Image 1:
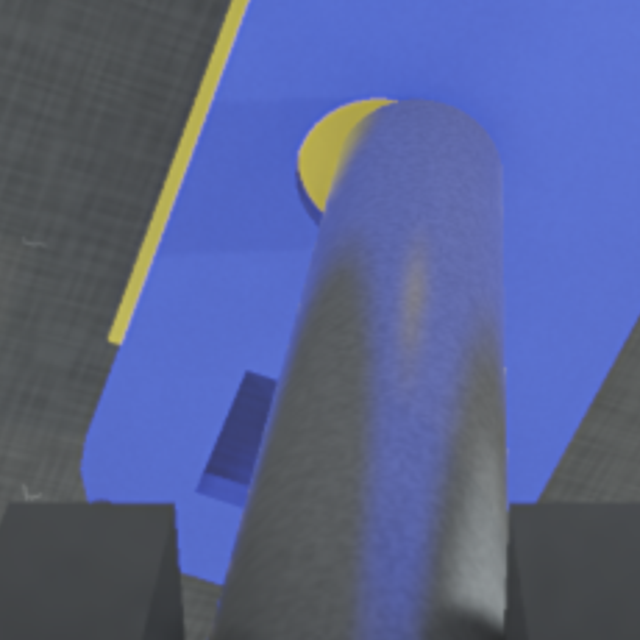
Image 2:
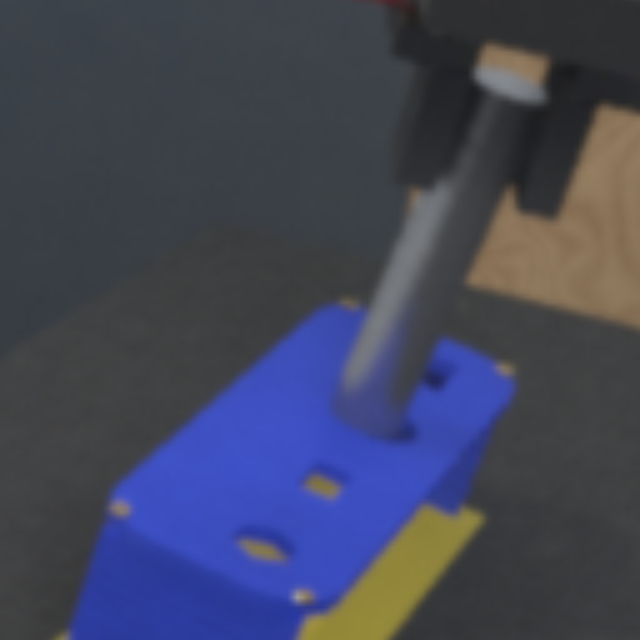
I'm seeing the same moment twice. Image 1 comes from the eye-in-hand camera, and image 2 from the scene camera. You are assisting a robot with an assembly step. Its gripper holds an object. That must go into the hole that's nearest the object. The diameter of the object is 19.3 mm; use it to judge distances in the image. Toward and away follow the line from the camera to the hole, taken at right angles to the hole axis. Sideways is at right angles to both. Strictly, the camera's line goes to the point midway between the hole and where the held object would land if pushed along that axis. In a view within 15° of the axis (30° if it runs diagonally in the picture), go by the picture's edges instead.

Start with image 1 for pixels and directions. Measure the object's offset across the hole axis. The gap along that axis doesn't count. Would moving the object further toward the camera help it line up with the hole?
No

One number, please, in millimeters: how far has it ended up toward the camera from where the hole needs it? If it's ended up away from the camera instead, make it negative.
+1 mm

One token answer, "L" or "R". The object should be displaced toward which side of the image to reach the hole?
L

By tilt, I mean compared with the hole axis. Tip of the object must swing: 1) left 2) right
1
